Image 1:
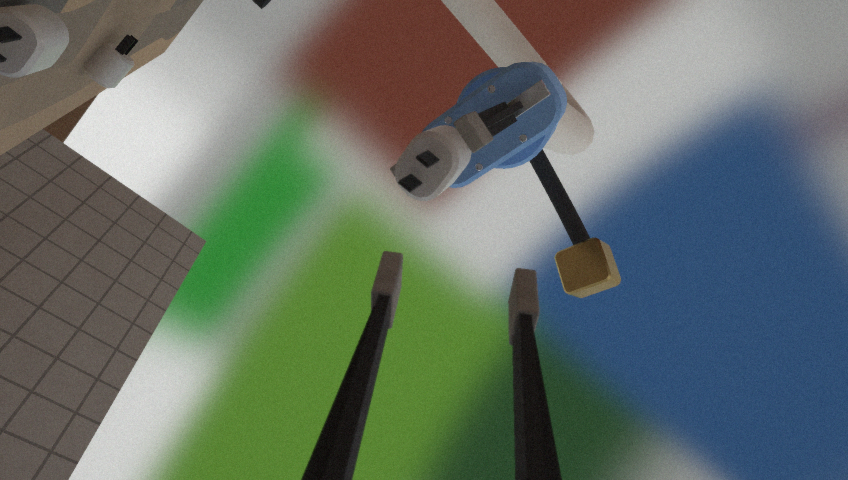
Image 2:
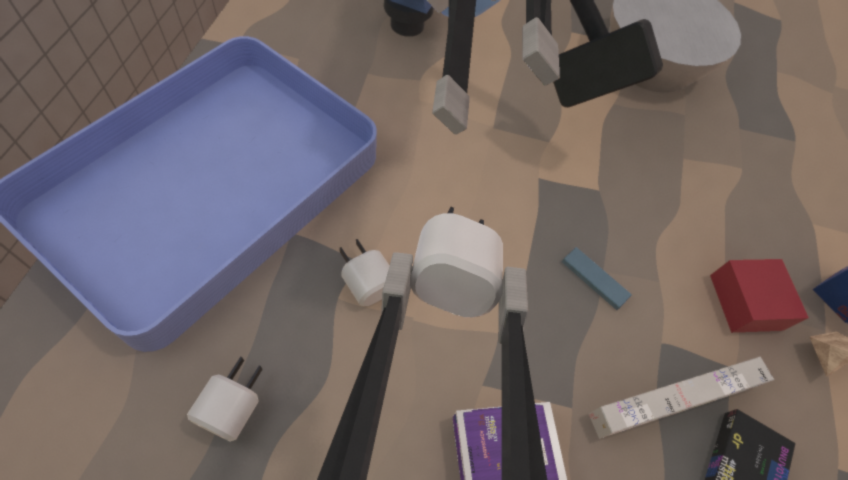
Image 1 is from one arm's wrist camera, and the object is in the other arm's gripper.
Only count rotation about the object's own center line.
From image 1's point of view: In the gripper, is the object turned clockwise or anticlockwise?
anticlockwise
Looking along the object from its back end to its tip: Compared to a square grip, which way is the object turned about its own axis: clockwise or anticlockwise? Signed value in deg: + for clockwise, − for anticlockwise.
18
